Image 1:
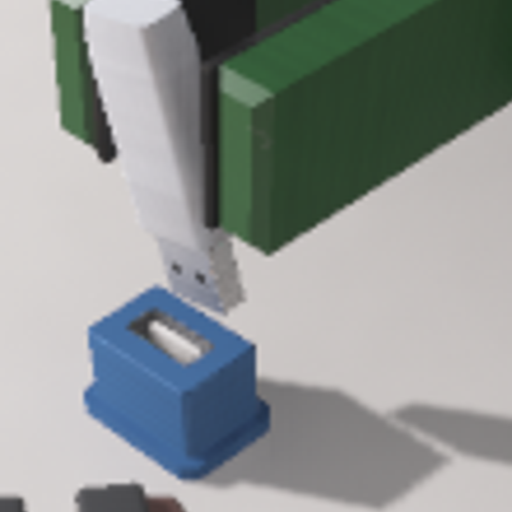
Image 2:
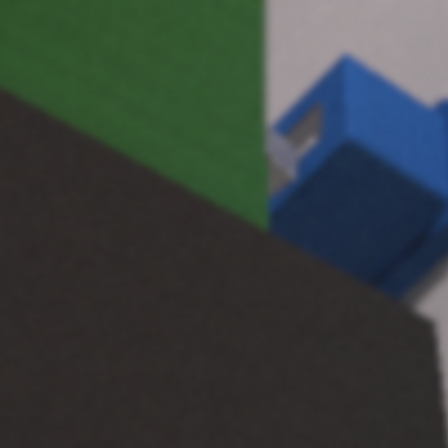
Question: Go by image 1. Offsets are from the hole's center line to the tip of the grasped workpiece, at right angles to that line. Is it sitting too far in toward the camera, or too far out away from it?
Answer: Too far out away from it

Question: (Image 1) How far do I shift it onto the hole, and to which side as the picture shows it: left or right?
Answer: 6.1 mm to the left

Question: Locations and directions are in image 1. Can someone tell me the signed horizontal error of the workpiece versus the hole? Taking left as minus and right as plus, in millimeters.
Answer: +6.1 mm

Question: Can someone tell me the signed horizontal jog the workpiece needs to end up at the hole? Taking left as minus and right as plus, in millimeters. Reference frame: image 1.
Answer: -6.1 mm

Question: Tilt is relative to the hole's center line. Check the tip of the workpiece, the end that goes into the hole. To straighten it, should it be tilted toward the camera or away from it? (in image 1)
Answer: Away from it

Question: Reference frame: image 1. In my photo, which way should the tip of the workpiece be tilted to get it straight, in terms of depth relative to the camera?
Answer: Away from the camera

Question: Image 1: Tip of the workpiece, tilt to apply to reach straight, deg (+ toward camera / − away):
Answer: -4°

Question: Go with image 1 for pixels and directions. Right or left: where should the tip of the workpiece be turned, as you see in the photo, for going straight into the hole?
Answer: left

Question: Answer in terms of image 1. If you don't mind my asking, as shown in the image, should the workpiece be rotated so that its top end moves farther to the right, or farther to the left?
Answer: Its top end should move 9° farther to the right.
